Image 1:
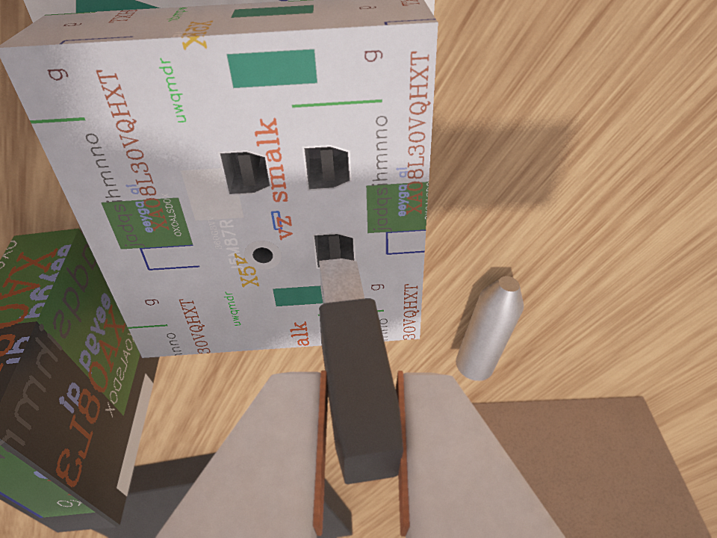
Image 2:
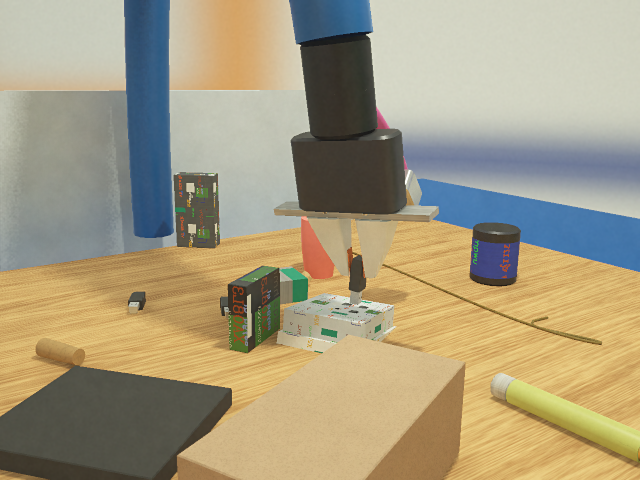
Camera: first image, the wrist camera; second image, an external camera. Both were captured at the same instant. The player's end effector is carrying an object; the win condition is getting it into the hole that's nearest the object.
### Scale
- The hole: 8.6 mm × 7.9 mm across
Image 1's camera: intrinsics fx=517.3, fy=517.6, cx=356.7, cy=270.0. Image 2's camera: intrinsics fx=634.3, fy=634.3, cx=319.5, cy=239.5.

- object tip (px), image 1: (338, 271)
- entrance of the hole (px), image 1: (334, 250)
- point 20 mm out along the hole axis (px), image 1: (337, 318)
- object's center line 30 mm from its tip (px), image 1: (362, 411)
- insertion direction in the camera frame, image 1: [-0.06, -0.65, 0.76]
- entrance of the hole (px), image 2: (354, 311)
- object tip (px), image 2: (355, 302)
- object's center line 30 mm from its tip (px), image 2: (359, 268)
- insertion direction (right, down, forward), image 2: [-0.06, 0.99, 0.14]
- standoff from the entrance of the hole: 0.8 cm
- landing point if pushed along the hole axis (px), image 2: (354, 311)
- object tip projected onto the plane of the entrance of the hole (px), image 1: (337, 247)
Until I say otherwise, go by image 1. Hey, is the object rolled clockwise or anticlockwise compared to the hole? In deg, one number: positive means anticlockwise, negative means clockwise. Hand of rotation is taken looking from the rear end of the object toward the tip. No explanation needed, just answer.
-2
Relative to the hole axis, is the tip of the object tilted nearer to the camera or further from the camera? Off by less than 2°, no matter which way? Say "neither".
nearer
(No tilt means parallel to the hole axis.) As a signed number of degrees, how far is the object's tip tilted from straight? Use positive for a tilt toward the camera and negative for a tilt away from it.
+9°
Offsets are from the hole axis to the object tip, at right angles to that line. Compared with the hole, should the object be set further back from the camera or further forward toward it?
Further back
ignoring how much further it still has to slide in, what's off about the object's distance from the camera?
it's too close
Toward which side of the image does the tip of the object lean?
Left
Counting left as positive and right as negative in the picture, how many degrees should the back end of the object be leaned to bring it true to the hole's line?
6°
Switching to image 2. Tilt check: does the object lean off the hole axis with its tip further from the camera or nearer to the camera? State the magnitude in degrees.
further, 10°
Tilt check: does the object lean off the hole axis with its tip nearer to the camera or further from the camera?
further
